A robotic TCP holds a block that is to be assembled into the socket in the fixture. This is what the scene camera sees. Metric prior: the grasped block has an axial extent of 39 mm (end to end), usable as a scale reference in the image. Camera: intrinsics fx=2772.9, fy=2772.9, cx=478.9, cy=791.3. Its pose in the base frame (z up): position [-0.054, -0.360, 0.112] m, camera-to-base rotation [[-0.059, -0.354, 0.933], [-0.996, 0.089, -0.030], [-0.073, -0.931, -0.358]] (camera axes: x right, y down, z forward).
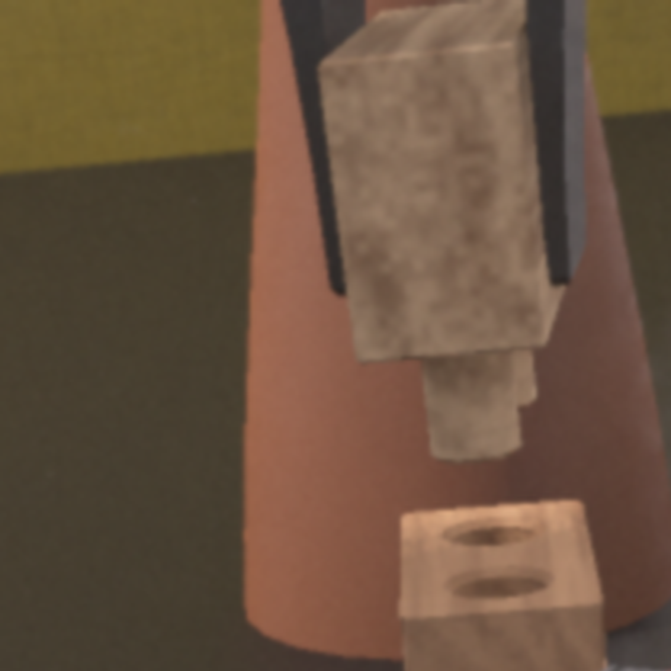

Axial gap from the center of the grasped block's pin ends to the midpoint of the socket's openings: 14 mm
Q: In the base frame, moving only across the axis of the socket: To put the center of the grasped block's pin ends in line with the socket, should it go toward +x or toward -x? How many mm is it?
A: 4 mm +x
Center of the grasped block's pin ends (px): (486, 429)
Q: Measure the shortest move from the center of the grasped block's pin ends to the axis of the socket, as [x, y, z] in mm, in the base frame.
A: [3.8, -0.3, 0.0]
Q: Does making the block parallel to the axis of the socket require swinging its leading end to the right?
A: No
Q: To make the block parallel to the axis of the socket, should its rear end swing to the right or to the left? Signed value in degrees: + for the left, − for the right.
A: -2
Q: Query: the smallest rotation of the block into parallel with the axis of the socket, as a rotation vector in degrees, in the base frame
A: [2, 0, 0]
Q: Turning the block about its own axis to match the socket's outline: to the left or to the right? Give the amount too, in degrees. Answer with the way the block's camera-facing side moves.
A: 7° right
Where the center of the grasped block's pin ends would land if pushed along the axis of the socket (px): (496, 566)
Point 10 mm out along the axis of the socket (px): (489, 459)
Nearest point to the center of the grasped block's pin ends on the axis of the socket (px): (486, 420)
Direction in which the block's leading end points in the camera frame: [0.11, 0.93, 0.36]
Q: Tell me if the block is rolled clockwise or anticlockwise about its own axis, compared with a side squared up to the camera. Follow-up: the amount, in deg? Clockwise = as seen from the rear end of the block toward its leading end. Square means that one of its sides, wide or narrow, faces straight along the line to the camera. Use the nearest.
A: 7° clockwise
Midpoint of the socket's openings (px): (496, 555)
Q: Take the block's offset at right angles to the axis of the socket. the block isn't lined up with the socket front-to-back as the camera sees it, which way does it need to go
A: back, away from the camera
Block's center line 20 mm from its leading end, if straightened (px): (471, 225)
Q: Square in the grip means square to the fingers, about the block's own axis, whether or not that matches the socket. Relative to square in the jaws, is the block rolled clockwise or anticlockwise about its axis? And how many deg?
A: 1° anticlockwise
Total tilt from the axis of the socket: 2°
